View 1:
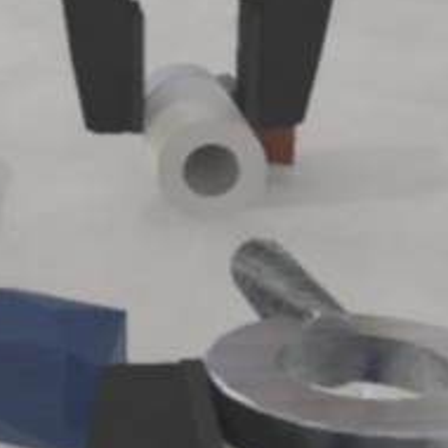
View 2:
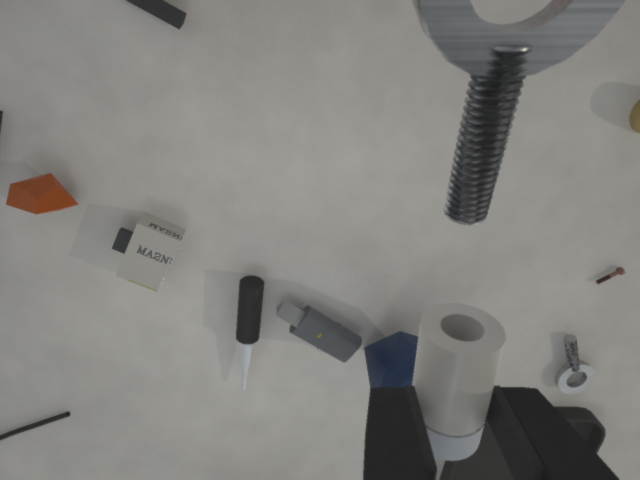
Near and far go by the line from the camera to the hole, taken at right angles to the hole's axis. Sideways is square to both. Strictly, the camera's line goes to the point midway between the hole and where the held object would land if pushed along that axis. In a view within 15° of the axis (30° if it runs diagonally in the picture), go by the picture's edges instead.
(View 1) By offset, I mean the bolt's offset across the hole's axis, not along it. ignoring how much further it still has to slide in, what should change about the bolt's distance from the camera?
make it closer
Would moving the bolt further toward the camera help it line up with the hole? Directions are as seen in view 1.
Yes
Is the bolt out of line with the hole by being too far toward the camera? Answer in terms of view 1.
No
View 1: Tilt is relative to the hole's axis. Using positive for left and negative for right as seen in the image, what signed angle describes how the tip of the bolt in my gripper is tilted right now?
5°
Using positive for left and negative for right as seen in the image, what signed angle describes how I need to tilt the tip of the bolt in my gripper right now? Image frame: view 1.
-5°
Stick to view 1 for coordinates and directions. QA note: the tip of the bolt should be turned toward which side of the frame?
Right
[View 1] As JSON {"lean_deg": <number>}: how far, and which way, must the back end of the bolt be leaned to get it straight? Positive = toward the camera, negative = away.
{"lean_deg": -10}
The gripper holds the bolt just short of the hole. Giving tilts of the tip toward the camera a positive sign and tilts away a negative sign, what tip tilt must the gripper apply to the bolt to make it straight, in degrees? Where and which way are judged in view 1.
+10°
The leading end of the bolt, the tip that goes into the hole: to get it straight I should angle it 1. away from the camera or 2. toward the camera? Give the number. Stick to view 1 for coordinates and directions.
2
